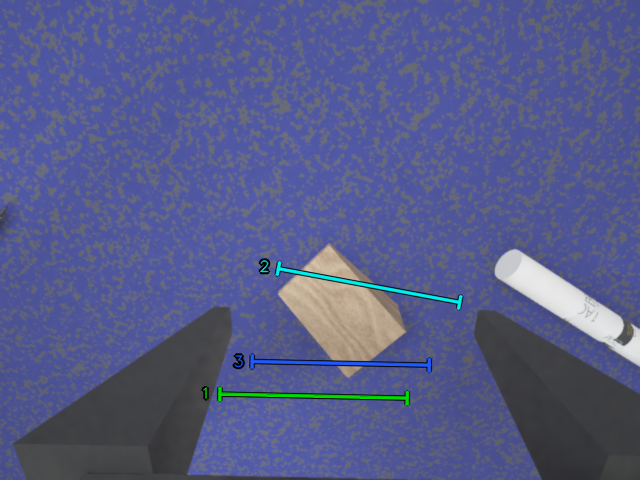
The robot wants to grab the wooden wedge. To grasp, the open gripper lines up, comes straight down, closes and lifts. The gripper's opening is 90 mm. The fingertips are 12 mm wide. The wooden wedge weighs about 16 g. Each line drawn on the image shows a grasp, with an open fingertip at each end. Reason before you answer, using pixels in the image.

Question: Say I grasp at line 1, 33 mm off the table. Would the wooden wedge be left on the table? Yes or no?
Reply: Open fingertips: [219, 394] and [407, 398]
Way in: clear.
Between the pads: nothing. They close 9 mm short of it.
Answer: Yes
